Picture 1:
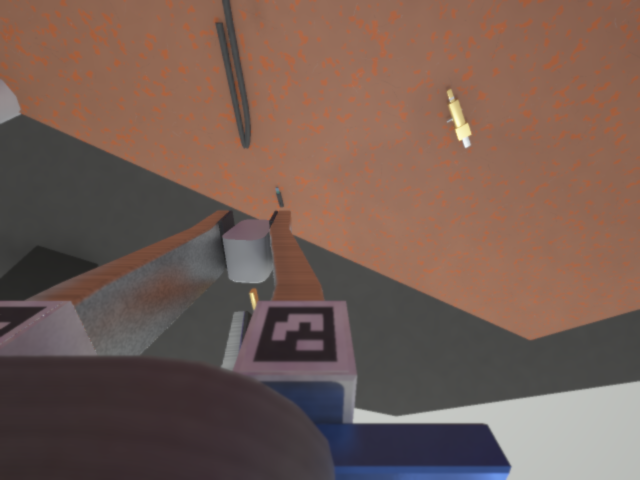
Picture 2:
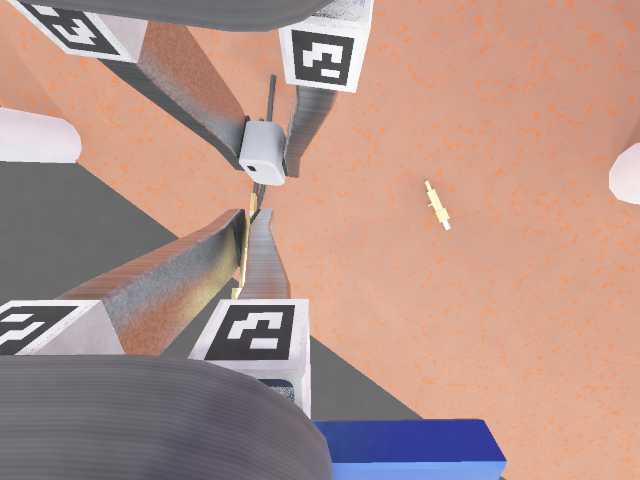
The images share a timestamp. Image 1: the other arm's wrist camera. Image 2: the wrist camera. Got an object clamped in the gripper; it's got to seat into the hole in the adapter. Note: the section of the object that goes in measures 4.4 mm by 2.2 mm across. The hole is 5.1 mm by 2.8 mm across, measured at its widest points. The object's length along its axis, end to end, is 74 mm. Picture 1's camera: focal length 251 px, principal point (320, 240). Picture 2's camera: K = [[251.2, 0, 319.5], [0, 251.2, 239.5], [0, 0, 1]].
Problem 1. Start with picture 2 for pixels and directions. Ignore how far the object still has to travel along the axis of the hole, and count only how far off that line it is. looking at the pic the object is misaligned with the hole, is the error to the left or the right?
to the right
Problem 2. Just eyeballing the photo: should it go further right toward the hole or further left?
It should go further left.
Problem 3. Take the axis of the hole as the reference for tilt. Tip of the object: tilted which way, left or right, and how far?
5° to the left
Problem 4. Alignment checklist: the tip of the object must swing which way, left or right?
right
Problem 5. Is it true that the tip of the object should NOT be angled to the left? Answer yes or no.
yes
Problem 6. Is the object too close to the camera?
No.
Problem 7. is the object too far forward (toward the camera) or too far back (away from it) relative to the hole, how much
too far back, 3.7 mm
